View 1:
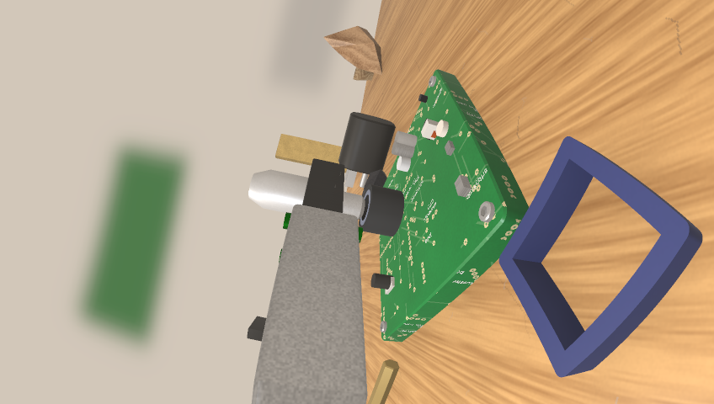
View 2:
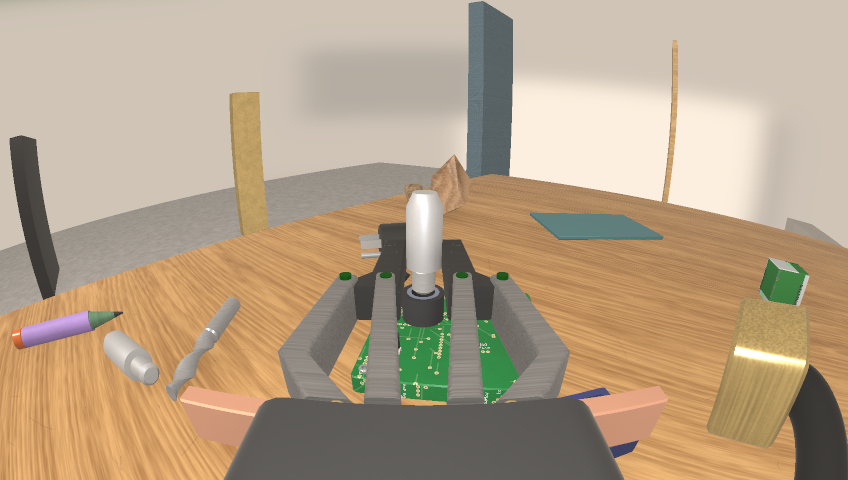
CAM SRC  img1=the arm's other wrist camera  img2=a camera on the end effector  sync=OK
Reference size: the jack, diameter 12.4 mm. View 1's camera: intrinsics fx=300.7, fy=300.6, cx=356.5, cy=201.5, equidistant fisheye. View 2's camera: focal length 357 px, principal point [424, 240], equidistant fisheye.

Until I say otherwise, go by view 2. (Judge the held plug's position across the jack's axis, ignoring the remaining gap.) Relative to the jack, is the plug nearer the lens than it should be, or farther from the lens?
Nearer
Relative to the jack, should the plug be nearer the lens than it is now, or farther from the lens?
Farther
